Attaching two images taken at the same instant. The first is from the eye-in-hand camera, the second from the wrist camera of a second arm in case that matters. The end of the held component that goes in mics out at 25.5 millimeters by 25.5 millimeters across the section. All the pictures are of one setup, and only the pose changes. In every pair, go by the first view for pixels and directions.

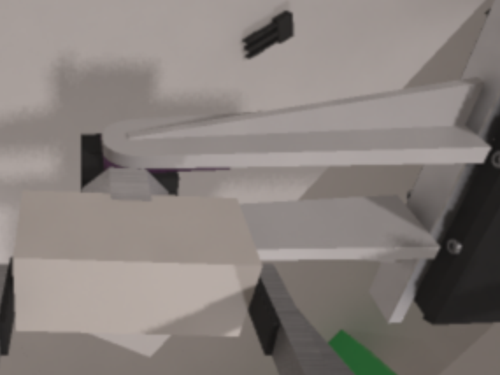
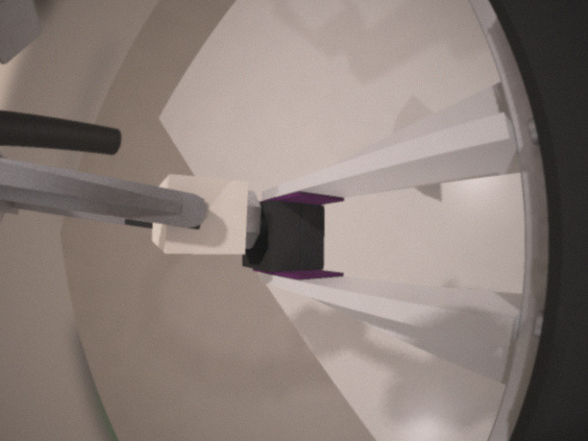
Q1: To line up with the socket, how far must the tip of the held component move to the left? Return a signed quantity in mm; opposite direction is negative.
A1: -1.1

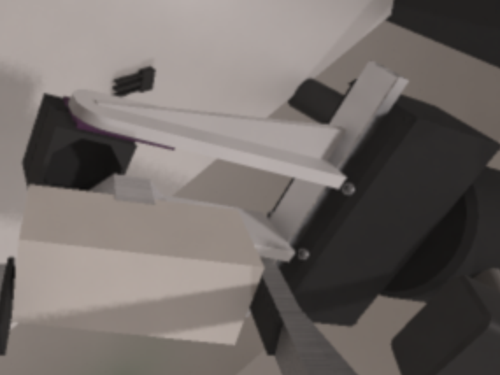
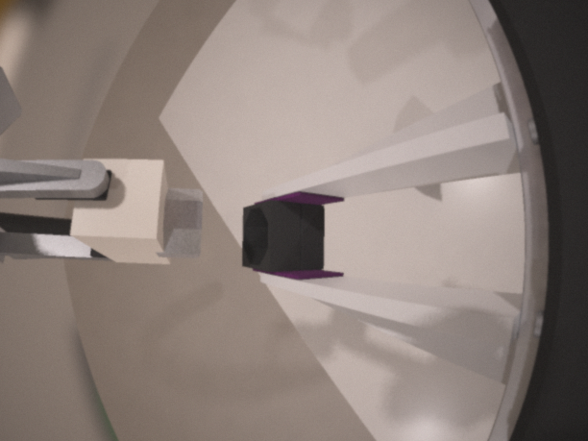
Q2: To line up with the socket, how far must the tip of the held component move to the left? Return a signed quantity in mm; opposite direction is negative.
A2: 7.5

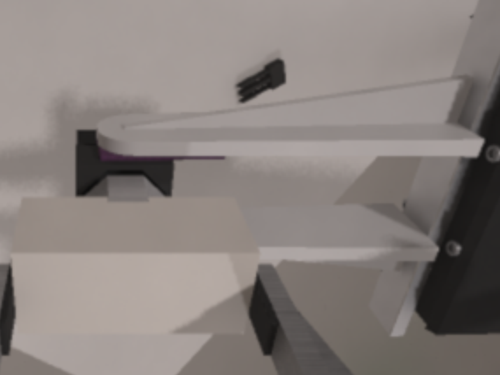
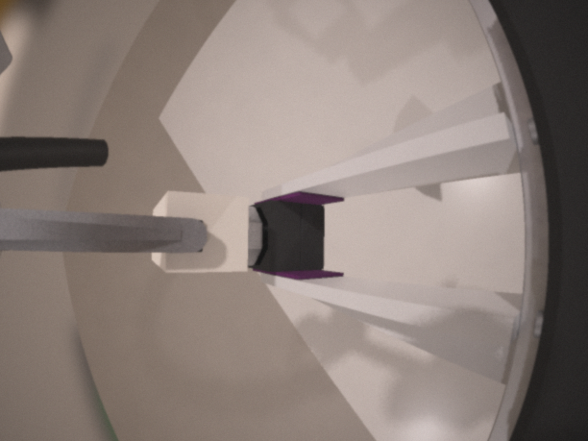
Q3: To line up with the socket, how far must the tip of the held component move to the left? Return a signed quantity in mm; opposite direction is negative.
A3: 0.0

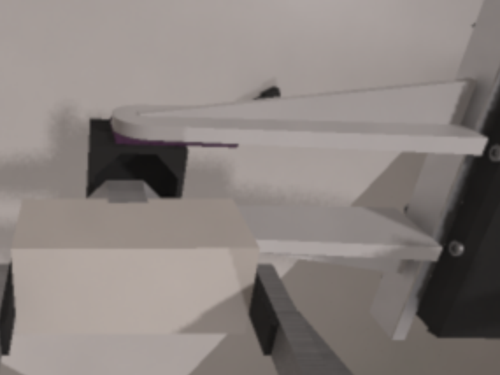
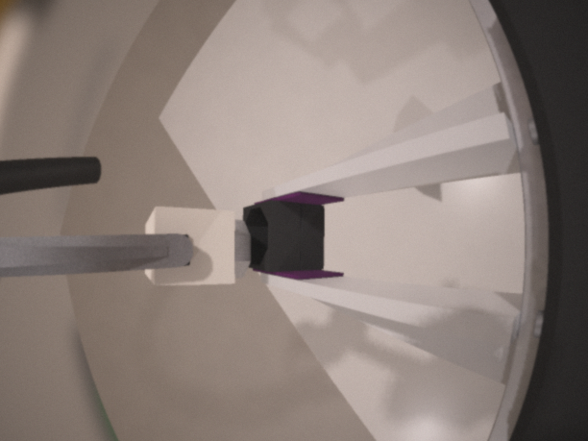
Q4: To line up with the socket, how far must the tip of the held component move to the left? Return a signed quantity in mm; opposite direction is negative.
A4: -5.0

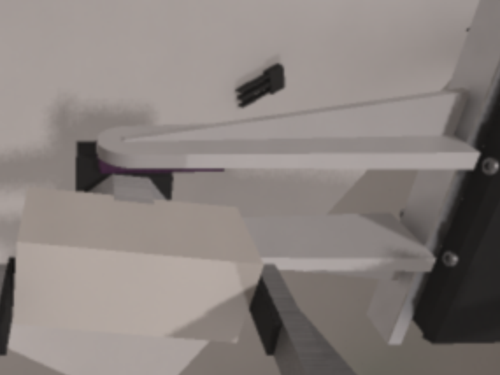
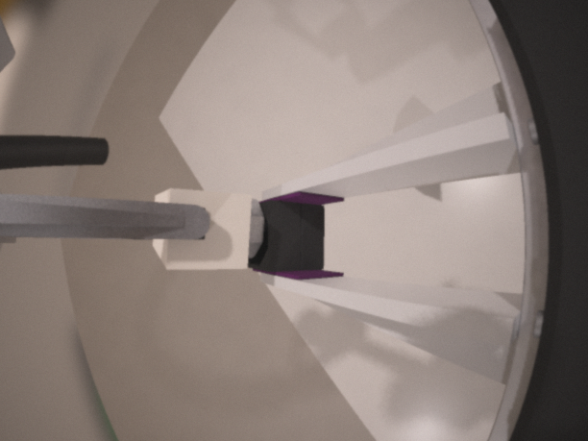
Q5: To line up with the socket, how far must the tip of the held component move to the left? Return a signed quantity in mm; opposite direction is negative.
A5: 0.7
